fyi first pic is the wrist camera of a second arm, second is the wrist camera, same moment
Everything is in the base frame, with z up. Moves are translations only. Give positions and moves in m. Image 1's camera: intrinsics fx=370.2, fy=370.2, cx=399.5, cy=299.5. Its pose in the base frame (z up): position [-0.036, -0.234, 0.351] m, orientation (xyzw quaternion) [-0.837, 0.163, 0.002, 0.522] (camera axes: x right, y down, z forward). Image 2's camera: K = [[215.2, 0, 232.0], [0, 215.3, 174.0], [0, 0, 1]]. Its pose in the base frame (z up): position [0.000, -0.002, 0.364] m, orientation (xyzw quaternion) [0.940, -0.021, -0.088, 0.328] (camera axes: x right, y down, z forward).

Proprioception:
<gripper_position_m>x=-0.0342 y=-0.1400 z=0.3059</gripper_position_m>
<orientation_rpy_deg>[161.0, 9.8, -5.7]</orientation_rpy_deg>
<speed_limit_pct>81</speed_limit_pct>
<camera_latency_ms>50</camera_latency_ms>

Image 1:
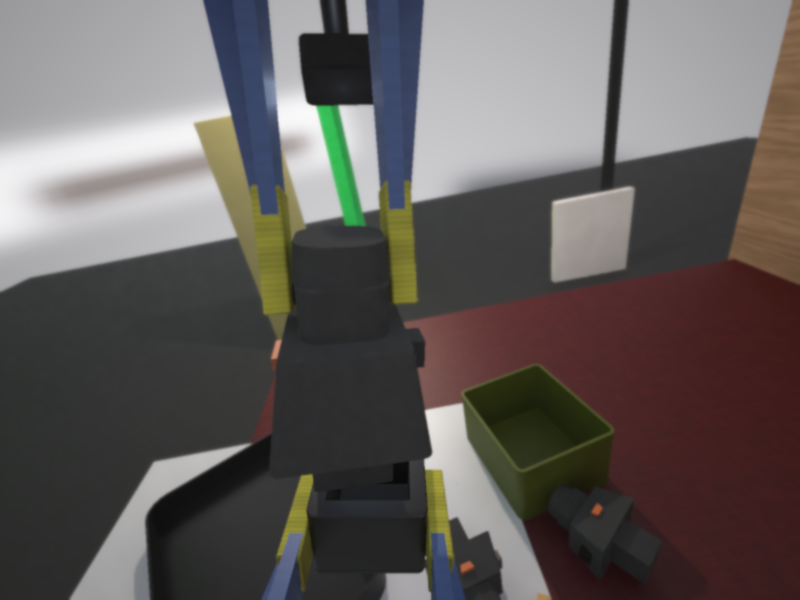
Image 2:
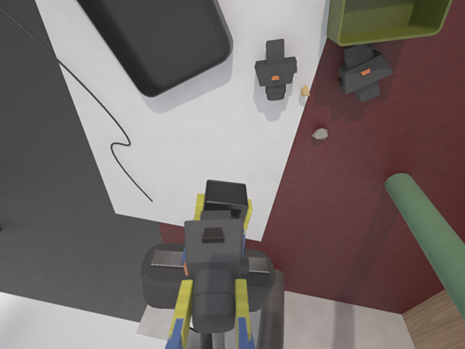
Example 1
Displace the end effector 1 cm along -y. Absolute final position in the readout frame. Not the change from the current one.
x=-0.0342 y=-0.1500 z=0.3059
